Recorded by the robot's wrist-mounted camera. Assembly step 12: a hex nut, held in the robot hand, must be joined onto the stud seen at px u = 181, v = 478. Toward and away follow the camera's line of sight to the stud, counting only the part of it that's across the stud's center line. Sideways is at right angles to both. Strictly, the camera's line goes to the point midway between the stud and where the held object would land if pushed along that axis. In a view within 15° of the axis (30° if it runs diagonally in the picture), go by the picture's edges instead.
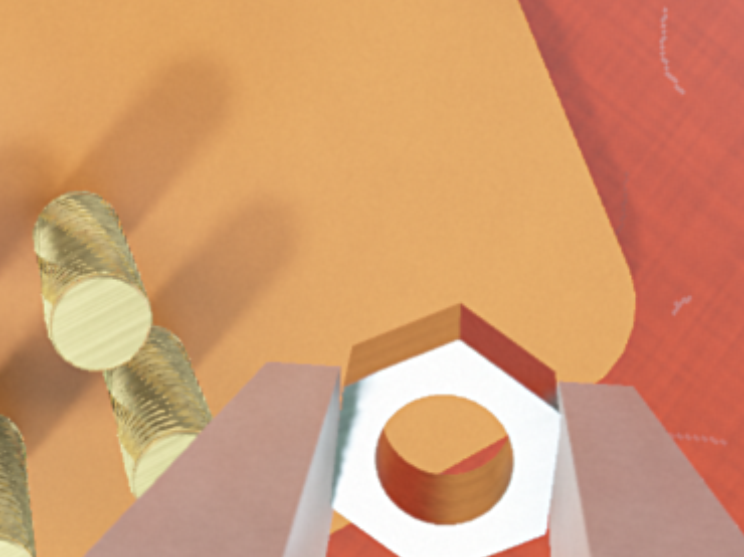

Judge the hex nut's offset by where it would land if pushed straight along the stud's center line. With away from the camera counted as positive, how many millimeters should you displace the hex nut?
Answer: 10.5 mm

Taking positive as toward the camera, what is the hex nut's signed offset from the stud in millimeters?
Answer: +10.5 mm
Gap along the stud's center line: 32.8 mm
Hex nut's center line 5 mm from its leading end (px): (445, 439)

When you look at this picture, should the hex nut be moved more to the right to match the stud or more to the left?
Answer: left

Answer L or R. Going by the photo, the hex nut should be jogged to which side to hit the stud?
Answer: L
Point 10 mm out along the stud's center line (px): (196, 526)
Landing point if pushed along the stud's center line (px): (347, 278)
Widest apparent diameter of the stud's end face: 101 px
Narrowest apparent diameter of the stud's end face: 88 px

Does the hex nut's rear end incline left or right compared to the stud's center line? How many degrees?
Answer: Left, 17 degrees

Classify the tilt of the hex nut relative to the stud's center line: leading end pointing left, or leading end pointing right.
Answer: Right
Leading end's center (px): (446, 412)
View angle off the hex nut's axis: 24 degrees

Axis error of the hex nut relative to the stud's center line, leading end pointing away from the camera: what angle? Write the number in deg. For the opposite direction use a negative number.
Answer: 8
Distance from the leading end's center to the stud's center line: 25.3 mm
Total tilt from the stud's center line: 19 degrees
